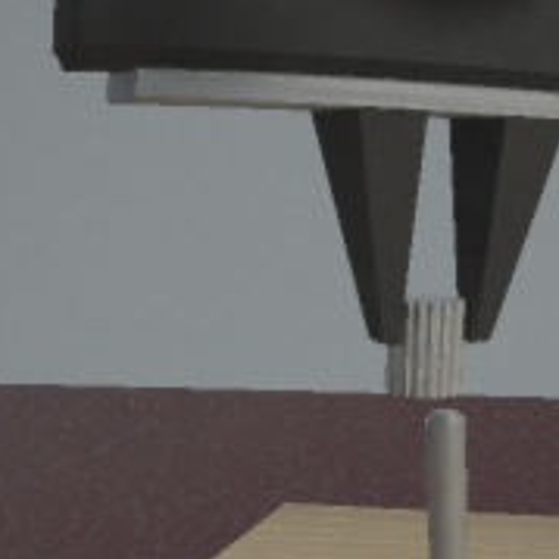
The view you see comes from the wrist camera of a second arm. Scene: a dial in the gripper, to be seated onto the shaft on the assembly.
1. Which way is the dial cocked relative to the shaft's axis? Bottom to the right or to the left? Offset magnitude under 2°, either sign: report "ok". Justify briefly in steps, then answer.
Bottom at (423, 391)
10 mm back along its center line: (425, 345)
If it were straight, that would be at (421, 345)
The difference has a component of 3.2 px to the right
At about 4.73 px/mm, that's 3.2 / 4.73 = 0.7 mm
Its rear end leans asin(0.7 / 10) = 4° that way, so its bottom points to the left
Answer: left

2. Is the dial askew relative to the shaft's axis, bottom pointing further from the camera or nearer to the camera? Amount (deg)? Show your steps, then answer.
If it were straight, the dial would be seen about 79° from end-on
It's seen about 80° from end-on
Its rear end leans 80 - 79 = 1° further from the camera, so its bottom points nearer to the camera
Answer: nearer, 1°

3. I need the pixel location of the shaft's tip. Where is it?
(444, 411)

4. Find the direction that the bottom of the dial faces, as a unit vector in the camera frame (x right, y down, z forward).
[-0.04, 0.98, 0.18]

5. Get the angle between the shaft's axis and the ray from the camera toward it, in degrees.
78°

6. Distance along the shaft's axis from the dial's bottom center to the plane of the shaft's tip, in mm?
5.2 mm

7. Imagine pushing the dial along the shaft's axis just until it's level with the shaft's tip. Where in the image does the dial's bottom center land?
(423, 415)
